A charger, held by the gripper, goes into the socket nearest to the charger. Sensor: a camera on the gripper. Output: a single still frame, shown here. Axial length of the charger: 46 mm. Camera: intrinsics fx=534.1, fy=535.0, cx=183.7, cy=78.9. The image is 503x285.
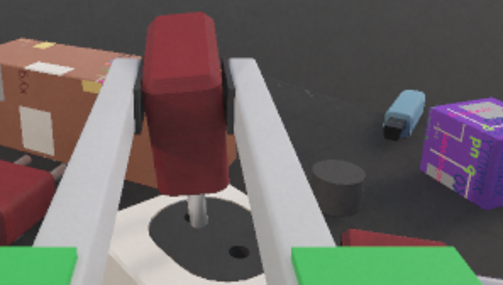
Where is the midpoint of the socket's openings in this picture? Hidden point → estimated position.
[215, 233]
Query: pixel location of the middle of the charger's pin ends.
[197, 196]
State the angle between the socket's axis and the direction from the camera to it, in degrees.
55
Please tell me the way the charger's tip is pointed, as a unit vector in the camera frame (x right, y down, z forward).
[0.10, 0.85, 0.51]
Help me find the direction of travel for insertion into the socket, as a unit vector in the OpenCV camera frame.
[0.00, 0.95, 0.32]
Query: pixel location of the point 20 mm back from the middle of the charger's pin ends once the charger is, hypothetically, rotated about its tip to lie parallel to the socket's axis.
[198, 128]
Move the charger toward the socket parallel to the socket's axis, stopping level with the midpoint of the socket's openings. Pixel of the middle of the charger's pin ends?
[197, 224]
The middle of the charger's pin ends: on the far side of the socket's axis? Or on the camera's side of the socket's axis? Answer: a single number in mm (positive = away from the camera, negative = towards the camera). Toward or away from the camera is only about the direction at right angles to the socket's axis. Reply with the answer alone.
4.0
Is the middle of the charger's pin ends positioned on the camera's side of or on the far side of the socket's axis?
far side
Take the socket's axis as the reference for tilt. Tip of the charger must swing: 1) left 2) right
1
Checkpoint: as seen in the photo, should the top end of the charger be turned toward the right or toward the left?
right
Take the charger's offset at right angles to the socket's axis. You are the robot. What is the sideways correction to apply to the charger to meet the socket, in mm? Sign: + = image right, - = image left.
+4.7 mm
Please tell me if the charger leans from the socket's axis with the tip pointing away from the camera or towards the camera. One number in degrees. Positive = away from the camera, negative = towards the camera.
12
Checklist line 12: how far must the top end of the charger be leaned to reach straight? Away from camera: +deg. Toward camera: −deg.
12°
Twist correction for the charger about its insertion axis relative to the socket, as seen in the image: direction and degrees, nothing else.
counterclockwise 36°
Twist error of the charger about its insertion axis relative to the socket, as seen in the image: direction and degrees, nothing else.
clockwise 36°
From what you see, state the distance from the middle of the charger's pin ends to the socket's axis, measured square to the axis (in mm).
6.2
